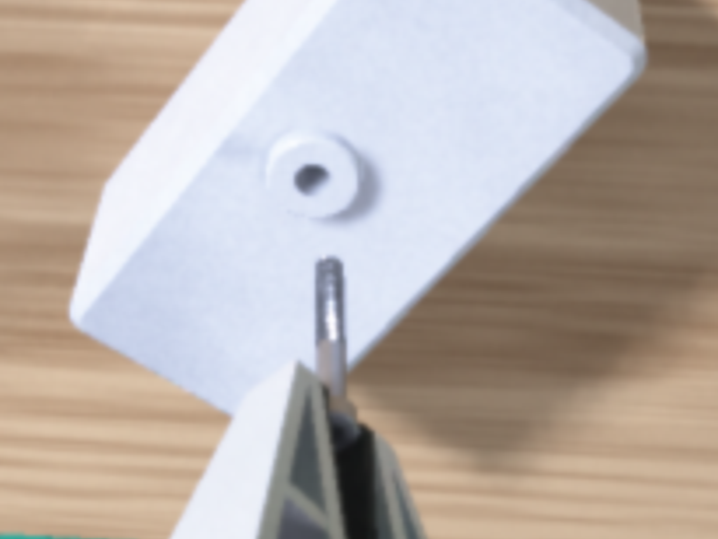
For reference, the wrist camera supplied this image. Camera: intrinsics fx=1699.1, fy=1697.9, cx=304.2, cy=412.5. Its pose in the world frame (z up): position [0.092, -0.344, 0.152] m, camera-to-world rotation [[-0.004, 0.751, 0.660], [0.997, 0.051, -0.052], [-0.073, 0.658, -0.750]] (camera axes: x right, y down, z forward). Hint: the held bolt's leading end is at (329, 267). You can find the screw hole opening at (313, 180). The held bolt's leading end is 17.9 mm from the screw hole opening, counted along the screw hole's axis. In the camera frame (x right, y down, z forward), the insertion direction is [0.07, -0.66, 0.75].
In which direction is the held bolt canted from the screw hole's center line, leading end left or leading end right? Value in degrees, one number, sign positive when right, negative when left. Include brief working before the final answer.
Leading end at (329, 267)
20 mm back along its center line: (331, 387)
If it were straight, that would be at (315, 396)
The difference has a component of 14.4 px right
At about 10.93 px/mm, that's 14.4 / 10.93 = 1.3 mm
Its tail end leans asin(1.3 / 20) = 4° that way, so its leading end points left
Final answer: -4

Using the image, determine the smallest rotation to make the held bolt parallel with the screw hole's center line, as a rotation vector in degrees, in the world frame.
[4, 3, 0]

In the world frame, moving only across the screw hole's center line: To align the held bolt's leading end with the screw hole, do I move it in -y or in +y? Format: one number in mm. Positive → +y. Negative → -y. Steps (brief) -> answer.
Move right ≈ -2.7 mm, along [0.08, 1.00, 0.00]
Move away from the camera ≈ 1.8 mm, along [1.00, -0.08, 0.00]
y: -2.7 × 1.0 + 1.8 × -0.08 = -2.8 mm
Final answer: -2.8

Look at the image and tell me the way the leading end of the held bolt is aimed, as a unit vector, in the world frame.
[0.06, -0.07, -1.00]

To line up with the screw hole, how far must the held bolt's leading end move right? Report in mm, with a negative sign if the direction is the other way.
-2.7

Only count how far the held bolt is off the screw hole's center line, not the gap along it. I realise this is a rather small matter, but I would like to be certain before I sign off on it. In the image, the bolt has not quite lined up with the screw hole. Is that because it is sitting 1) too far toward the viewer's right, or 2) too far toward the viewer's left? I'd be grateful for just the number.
1

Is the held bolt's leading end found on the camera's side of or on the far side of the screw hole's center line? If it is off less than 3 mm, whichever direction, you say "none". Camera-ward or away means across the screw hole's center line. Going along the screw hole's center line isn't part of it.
none

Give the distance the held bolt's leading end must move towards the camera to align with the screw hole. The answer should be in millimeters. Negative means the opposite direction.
-1.8

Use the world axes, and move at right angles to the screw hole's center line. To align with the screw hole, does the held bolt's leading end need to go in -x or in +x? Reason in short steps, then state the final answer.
Move right ≈ -2.7 mm, along [0.08, 1.00, 0.00]
Move away from the camera ≈ 1.8 mm, along [1.00, -0.08, 0.00]
x: -2.7 × 0.08 + 1.8 × 1.0 = 1.6 mm
Final answer: +x

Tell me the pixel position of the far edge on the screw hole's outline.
(311, 196)

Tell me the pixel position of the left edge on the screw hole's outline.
(293, 178)

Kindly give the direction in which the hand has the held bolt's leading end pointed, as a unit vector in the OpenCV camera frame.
[0.00, -0.61, 0.79]

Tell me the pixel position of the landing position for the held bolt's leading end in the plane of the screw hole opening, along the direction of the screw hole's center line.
(339, 169)
